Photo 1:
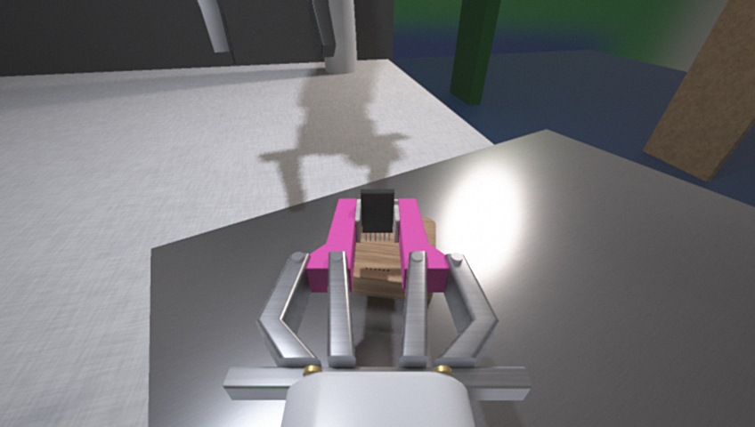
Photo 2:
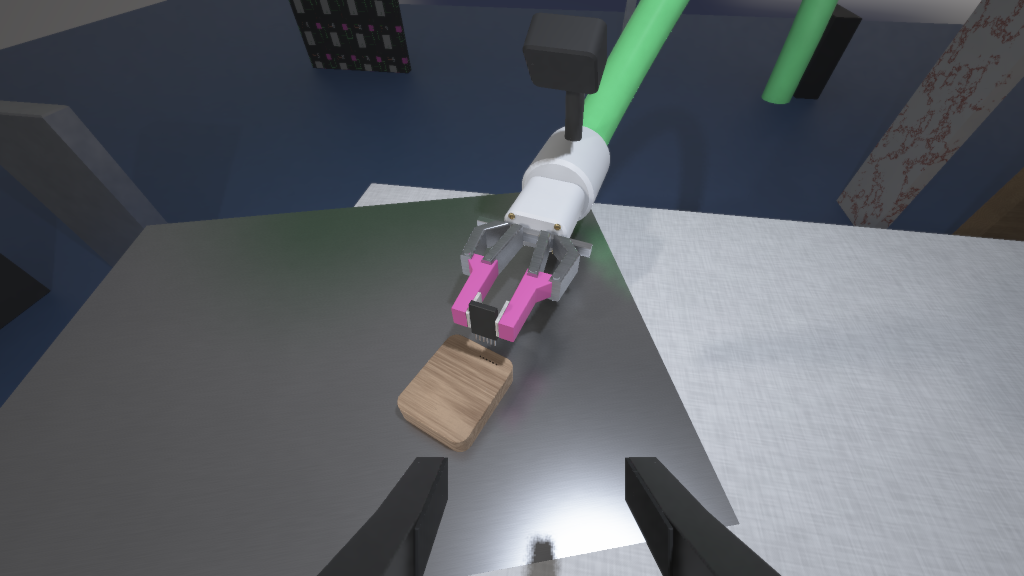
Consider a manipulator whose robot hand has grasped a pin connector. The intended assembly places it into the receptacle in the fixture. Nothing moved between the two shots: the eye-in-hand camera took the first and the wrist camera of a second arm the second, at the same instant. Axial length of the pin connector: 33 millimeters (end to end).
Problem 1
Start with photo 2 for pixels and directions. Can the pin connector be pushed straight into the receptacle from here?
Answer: No. Tilt the pin connector's top 2° closer to the camera, pivoting on its lower end. Twist it 9° clockwise, as seen from its top. Move the pin connector 0.6 mm farther from the camera. Then push it straight in.
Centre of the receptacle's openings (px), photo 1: (377, 269)
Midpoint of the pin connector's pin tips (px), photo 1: (377, 240)
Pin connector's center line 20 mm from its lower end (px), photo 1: (377, 212)
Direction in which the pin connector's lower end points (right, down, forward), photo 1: [0.00, 0.77, 0.64]
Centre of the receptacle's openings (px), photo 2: (488, 360)
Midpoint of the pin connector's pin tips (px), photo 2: (485, 342)
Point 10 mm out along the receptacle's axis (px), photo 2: (487, 351)
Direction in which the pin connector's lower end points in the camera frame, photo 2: [-0.01, 0.71, 0.70]
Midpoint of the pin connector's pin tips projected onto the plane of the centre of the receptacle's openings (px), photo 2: (487, 361)
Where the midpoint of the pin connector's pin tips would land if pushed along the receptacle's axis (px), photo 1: (377, 268)
